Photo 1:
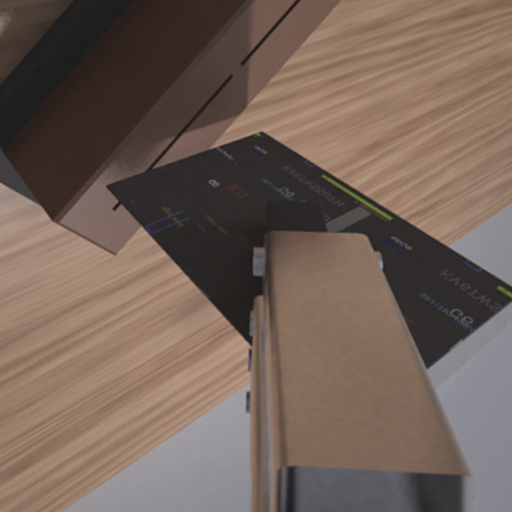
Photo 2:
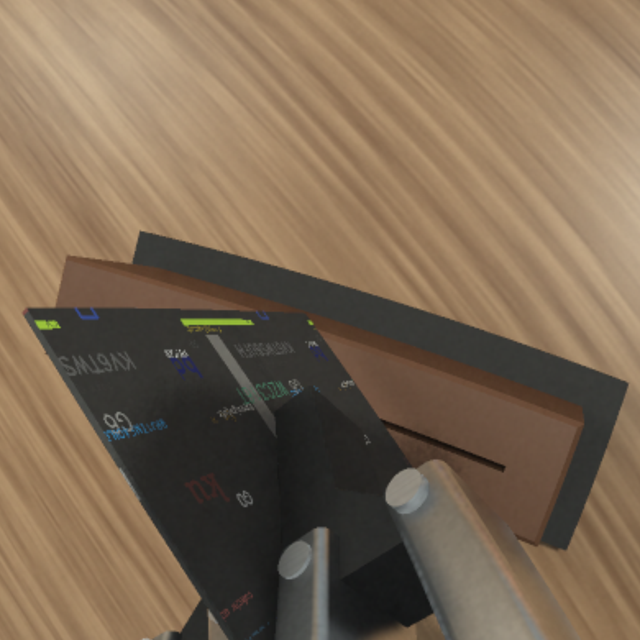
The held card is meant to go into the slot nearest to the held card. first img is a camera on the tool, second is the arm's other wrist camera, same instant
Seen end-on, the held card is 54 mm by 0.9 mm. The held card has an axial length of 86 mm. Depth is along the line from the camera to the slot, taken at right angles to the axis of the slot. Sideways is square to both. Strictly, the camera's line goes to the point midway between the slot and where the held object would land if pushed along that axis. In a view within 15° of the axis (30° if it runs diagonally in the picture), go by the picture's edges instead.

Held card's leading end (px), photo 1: x=190, y=156
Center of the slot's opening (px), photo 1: x=172, y=143
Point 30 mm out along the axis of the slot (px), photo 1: x=231, y=190
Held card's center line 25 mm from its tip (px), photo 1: x=241, y=197
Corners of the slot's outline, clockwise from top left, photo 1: x=229, y=75, x=231, y=78, x=116, y=209, x=113, y=207
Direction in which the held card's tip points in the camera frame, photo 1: [-0.58, -0.53, 0.62]
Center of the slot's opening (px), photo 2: x=386, y=424
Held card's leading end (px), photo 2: x=378, y=419
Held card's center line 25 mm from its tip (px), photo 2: x=340, y=436
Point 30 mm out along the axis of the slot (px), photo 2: x=345, y=441
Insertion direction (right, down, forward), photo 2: [0.49, -0.14, 0.86]
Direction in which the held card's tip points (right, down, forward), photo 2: [0.49, -0.16, 0.86]
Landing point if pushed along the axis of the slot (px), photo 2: x=387, y=416
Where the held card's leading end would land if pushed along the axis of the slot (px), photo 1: x=176, y=145

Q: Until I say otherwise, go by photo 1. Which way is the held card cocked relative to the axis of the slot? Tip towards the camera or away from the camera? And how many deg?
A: 1° away

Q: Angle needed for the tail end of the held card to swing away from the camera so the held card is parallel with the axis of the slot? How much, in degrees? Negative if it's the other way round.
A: 1

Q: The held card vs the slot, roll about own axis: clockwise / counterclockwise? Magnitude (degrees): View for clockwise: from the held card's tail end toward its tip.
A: 36° clockwise

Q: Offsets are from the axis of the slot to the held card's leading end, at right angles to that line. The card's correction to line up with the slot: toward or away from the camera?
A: Toward

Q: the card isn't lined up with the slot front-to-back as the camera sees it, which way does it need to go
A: forward, toward the camera
